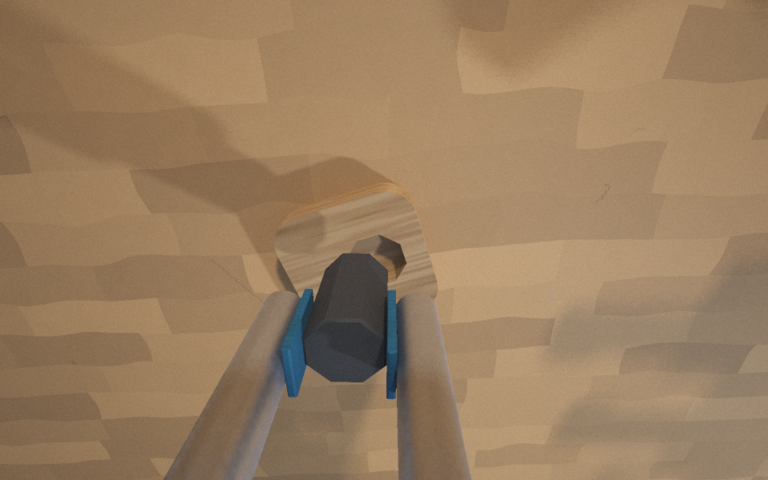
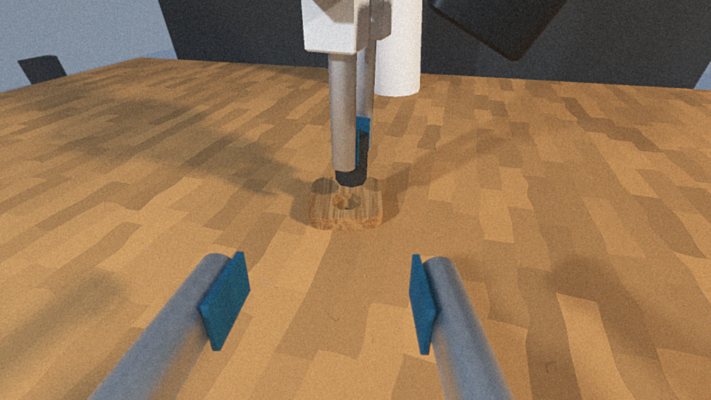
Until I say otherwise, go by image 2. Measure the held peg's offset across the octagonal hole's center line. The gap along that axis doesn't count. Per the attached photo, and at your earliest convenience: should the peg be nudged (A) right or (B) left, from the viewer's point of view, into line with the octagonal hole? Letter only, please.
B

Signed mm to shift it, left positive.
3 mm

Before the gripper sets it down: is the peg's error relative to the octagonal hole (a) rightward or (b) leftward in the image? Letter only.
a

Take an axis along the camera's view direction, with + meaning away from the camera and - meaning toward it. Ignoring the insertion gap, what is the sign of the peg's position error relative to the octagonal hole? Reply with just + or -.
+

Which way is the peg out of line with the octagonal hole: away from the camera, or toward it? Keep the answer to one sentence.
It is out of line away from the camera.
